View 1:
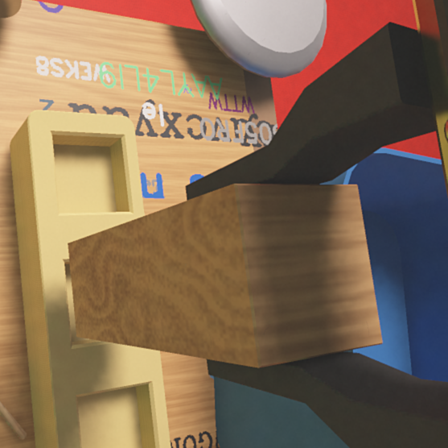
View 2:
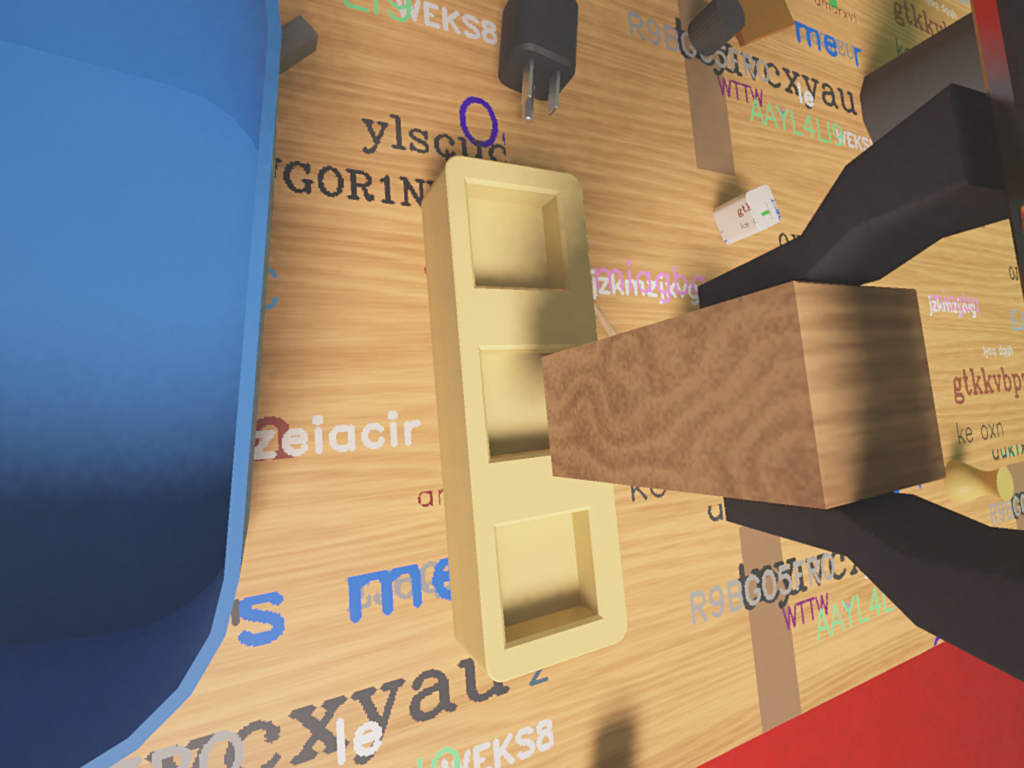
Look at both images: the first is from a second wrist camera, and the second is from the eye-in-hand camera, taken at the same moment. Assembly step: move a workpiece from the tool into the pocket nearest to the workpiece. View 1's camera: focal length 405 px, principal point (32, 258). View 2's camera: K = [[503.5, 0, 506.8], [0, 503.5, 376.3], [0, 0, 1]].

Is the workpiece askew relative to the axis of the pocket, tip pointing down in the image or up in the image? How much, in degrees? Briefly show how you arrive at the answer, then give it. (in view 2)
Tip at (594, 411)
50 mm back along its center line: (722, 400)
If it were straight, that would be at (722, 400)
The difference has a component of 0.0 px down in the image
At about 4.34 px/mm, that's 0.0 / 4.34 = 0.0 mm
Its tail end leans asin(0.0 / 50) = 0° that way
So: 0 deg
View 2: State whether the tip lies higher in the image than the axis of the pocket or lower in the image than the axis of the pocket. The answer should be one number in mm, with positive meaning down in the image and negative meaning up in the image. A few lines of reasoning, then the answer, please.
Tip at (594, 411), pocket at (535, 400)
Gap along the axis ≈ 22.5 mm
Pushed straight in, it lands at (558, 415)
Its miss has a component of 17.7 px down in the image
Scale that way ≈ 2.81 px/mm
Offset = 17.7 / 2.81 = 6.3 mm
So: 6.3
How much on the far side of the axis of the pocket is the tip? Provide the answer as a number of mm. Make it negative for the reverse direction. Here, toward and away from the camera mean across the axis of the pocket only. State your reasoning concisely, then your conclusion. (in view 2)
View 2: tip at (594, 411), pocket at (535, 400)
View 1: tip at (112, 285), pocket at (106, 299)
Let g be the gap along the axis, d the offset away from view 2's camera, and s the offset downward in view 2
s ≈ 6.3 mm
In view 2 it looks 18.4 mm out along the axis: 0.49 g + 0.87 d - 0.03 s = 18.4
In view 1 it looks 2.8 mm out along the axis: 0.49 g - 0.87 d - 0.08 s = 2.8
Solving: g = 22.3 mm, d = 8.8 mm
So: 8.8
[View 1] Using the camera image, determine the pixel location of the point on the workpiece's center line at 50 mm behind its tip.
(201, 278)
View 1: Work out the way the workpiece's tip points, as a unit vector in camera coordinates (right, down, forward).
[-0.32, 0.11, 0.94]
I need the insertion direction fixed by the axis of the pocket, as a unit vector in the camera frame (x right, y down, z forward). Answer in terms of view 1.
[-0.32, 0.11, 0.94]
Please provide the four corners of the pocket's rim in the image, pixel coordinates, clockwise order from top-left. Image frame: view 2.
(482, 349), (573, 347), (583, 447), (491, 459)
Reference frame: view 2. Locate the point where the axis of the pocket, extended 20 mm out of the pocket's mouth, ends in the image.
(565, 395)
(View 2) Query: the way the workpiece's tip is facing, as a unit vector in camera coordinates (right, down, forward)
[-0.43, 0.12, 0.89]
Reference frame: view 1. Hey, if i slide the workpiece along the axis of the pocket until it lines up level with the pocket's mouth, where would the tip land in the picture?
(87, 288)
